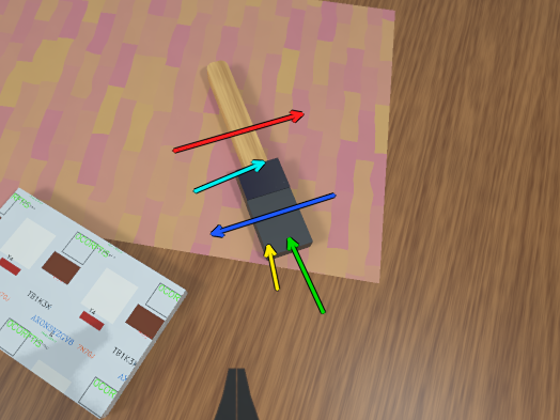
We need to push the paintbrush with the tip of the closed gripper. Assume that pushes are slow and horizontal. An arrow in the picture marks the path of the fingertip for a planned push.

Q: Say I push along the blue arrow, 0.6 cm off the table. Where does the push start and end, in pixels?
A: From (333, 195) to (212, 233)

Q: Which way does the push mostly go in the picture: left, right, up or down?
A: left

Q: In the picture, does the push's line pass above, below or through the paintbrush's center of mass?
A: Below it

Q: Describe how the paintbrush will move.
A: It slides, and turns clockwise by about 40° (seen from above).
